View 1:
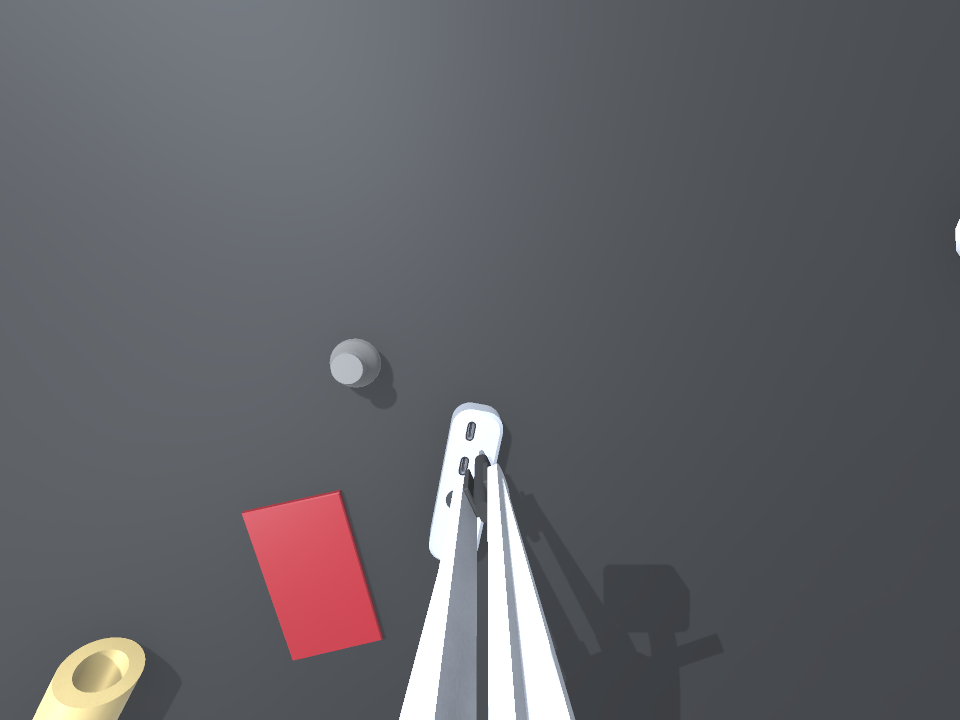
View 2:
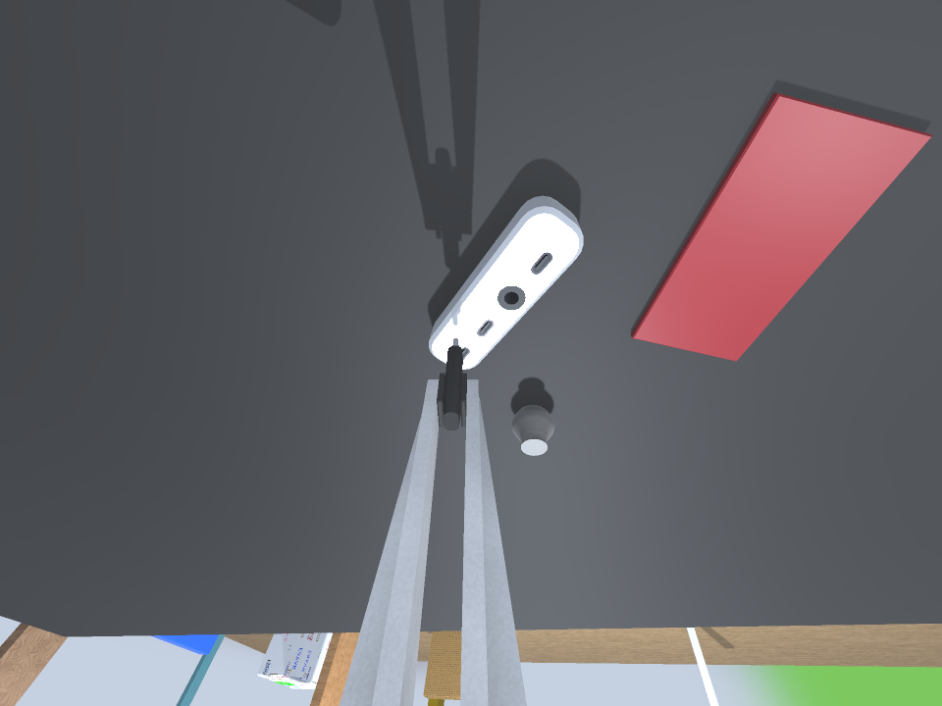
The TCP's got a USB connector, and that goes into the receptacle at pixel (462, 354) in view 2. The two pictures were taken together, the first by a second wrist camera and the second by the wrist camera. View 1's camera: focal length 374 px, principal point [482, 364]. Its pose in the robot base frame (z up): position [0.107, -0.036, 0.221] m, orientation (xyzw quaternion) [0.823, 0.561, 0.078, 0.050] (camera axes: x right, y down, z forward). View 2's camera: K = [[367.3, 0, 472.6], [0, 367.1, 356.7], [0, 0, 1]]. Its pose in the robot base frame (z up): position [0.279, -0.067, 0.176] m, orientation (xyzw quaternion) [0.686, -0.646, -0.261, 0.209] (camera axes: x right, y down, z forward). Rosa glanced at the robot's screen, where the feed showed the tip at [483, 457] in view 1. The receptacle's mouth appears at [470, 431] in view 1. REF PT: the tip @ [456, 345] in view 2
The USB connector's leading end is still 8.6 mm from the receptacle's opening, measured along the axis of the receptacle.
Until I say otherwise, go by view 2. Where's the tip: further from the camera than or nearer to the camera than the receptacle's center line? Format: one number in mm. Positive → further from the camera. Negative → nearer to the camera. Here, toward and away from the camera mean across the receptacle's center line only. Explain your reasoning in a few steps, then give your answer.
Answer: View 2: tip at [456, 345], receptacle at [462, 354]
View 1: tip at [483, 457], receptacle at [470, 431]
Let g be the gap along the axis, d the offset away from view 2's camera, and s the offset to the right in view 2
s ≈ -3.5 mm
In view 2 it looks -3.5 mm out along the axis: 0.63 g + 0.78 d + 0.01 s = -3.5
In view 1 it looks 13.2 mm out along the axis: 0.34 g - 0.93 d + 0.1 s = 13.2
Solving: g = 8.6 mm, d = -11.4 mm
Final answer: -11.4
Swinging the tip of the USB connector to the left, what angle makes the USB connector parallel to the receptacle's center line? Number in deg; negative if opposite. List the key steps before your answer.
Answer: Tip at [456, 345]
30 mm back along its center line: [453, 393]
If it were straight, that would be at [446, 394]
The difference has a component of 6.8 px to the right
At about 2.73 px/mm, that's 6.8 / 2.73 = 2.5 mm
Its back end leans asin(2.5 / 30) = 5° that way, so its tip points to the left
Final answer: -5
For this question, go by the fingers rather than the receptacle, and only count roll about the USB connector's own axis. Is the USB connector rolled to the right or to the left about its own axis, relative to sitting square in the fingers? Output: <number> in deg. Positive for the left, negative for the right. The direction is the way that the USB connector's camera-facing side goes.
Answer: 0
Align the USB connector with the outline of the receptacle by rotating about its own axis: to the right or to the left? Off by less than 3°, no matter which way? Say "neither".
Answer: Right
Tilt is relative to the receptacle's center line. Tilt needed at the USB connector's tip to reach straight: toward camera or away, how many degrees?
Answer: Toward, 2°
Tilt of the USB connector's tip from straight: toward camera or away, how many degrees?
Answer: Away, 2°
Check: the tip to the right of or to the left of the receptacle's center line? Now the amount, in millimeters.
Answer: Left, 3.5 mm
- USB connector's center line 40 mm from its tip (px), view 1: [484, 506]
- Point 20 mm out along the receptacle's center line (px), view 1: [472, 446]
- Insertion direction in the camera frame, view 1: [-0.07, -0.17, 0.98]
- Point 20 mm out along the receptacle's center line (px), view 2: [457, 383]
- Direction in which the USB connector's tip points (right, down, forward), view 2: [0.00, -0.61, 0.79]
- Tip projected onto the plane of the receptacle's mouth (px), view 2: [458, 334]
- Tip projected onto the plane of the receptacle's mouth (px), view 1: [482, 450]
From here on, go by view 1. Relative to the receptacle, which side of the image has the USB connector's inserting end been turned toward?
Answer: Right
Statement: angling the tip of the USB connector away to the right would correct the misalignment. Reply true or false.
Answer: false
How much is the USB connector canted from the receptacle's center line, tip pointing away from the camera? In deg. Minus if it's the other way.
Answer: -2
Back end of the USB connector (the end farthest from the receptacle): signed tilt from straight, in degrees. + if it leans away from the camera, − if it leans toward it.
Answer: 2°
